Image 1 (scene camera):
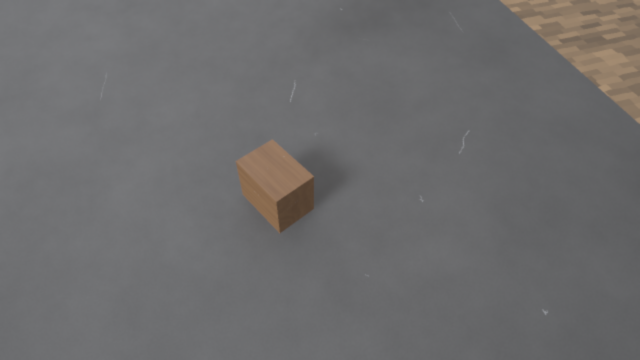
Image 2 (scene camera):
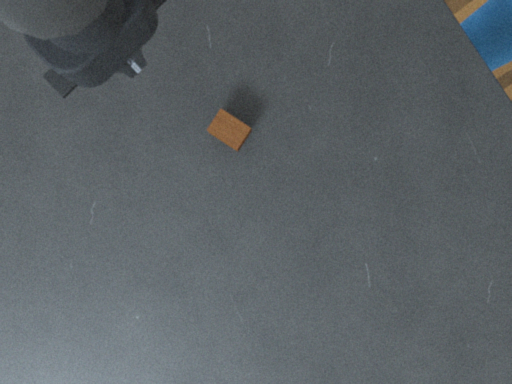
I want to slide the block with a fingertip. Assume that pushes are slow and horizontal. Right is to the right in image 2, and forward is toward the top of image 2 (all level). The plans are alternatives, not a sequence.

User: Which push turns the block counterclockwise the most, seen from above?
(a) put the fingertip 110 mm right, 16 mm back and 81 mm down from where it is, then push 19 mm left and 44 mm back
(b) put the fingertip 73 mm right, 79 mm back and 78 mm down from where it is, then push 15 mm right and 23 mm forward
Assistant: (b)

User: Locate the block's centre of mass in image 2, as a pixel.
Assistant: (229, 130)
